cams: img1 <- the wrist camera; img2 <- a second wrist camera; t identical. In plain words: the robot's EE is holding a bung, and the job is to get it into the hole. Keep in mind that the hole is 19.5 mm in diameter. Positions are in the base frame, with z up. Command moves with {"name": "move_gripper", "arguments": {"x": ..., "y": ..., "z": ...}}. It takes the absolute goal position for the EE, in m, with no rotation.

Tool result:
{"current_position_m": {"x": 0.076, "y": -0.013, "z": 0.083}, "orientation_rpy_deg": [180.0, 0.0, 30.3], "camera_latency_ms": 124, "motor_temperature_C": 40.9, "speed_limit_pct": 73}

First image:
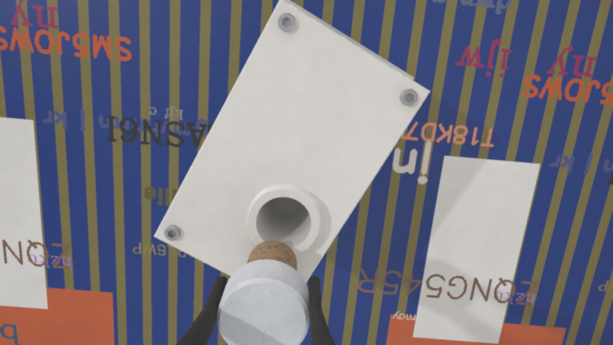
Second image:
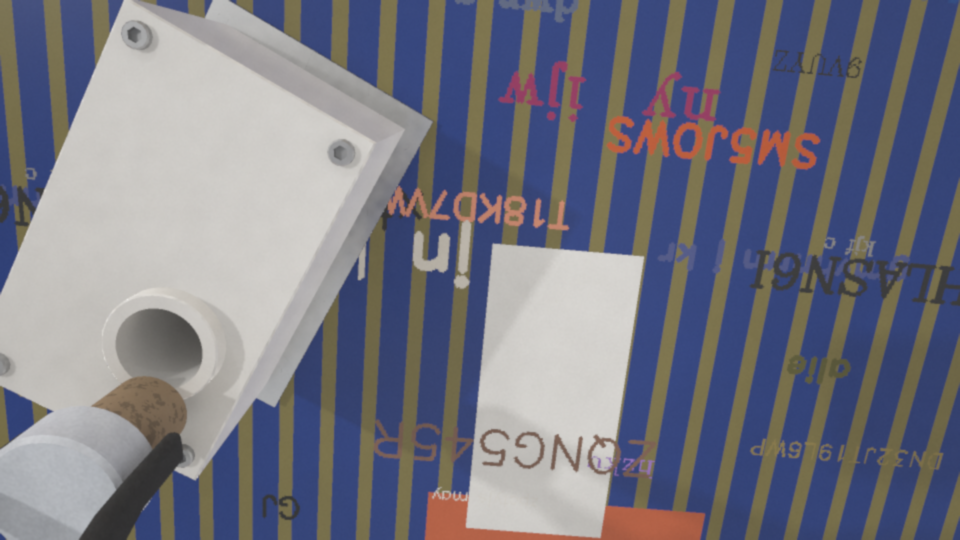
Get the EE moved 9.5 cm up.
{"name": "move_gripper", "arguments": {"x": 0.076, "y": -0.013, "z": 0.178}}
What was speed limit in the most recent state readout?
73%
